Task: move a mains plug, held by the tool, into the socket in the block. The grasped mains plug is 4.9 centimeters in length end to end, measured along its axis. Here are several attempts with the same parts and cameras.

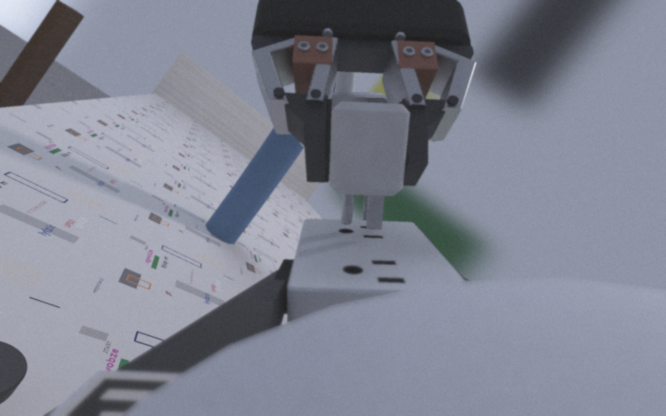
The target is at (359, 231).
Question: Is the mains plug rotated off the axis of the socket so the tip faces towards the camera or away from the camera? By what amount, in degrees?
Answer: 0 degrees
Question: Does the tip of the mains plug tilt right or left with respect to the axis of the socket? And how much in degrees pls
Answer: 0 degrees
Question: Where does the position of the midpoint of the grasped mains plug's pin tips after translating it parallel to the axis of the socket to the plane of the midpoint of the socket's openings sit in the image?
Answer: (359, 231)

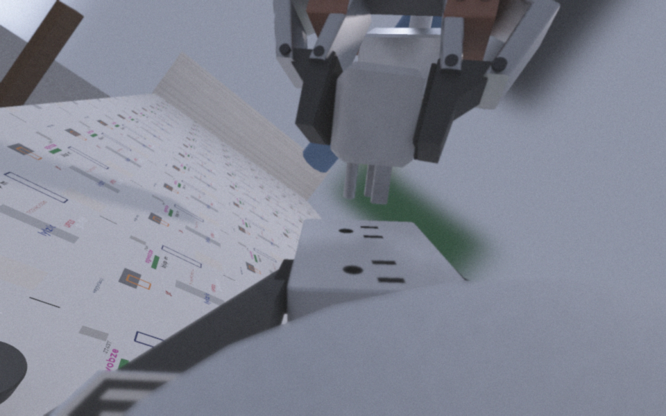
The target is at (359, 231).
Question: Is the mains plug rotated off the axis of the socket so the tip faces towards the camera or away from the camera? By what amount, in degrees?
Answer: 1 degree towards
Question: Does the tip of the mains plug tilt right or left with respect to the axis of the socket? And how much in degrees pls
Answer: 3 degrees left
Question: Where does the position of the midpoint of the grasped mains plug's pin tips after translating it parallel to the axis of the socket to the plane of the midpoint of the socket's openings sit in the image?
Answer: (360, 234)

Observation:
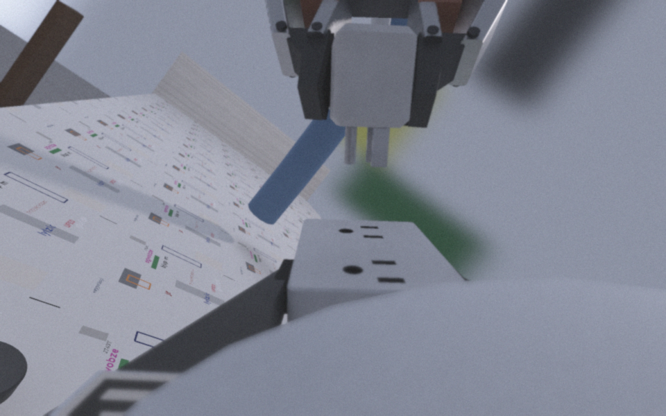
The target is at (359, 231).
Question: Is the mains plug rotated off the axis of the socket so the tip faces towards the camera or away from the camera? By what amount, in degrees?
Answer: 1 degree away
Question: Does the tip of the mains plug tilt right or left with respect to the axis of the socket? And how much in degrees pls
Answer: 0 degrees
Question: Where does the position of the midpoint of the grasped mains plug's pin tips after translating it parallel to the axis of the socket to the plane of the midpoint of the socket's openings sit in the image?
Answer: (359, 230)

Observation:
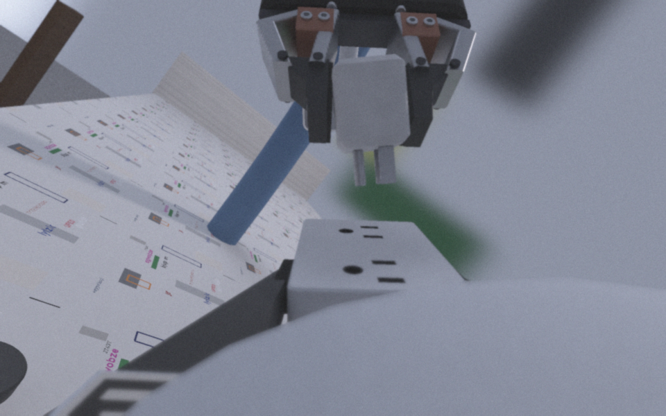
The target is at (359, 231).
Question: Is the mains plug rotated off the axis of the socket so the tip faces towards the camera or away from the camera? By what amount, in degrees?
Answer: 9 degrees towards
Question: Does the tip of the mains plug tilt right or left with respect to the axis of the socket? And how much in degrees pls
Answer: 9 degrees right
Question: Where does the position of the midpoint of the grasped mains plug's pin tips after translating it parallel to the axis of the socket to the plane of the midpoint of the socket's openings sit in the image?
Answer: (370, 228)

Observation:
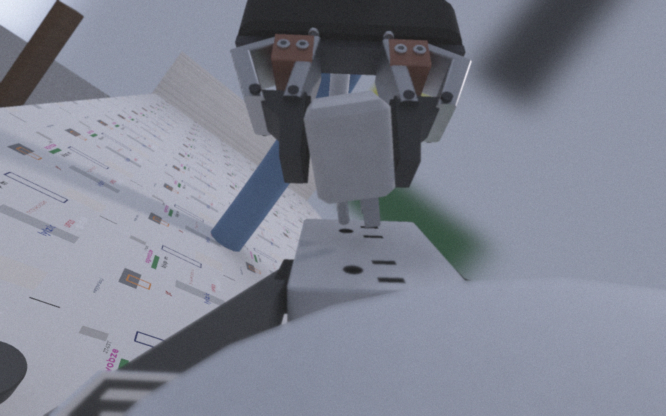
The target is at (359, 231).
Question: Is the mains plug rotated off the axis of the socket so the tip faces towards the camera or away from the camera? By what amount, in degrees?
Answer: 13 degrees away
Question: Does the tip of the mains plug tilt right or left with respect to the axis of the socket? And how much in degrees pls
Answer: 9 degrees right
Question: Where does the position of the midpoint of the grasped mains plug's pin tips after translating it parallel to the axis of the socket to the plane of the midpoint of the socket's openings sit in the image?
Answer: (357, 234)

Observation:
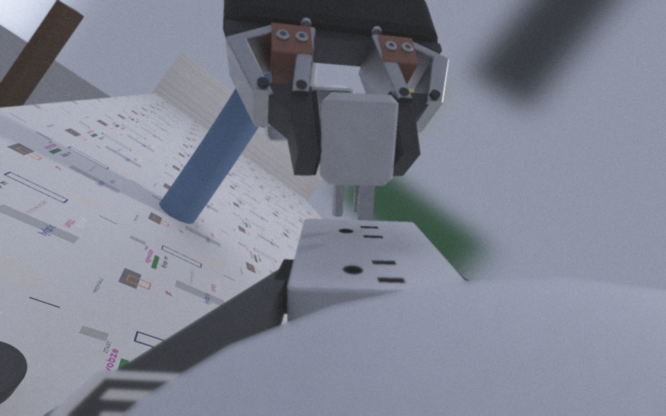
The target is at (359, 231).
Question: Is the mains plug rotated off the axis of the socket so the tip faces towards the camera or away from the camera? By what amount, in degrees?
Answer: 2 degrees towards
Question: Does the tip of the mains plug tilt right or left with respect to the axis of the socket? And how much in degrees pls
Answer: 0 degrees
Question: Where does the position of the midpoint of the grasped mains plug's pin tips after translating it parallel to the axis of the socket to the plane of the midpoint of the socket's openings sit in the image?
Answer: (350, 229)

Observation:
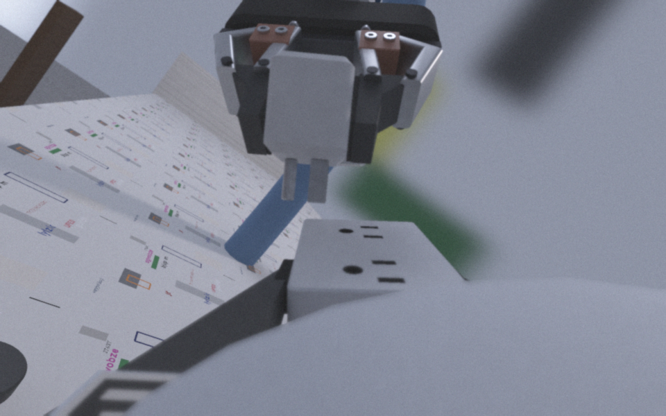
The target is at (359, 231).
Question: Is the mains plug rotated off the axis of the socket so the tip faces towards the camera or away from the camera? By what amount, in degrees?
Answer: 14 degrees towards
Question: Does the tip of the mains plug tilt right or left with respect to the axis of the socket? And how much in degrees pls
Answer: 3 degrees left
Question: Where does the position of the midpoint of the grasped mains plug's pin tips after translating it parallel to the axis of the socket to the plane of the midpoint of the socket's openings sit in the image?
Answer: (302, 242)

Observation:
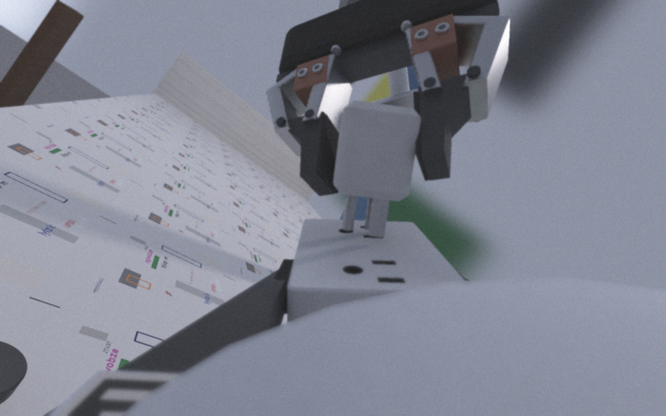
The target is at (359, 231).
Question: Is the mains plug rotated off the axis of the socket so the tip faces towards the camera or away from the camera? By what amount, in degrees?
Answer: 7 degrees towards
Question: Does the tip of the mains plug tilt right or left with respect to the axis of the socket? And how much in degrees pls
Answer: 4 degrees left
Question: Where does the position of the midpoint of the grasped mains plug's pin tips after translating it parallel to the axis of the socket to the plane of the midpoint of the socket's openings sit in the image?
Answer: (361, 236)
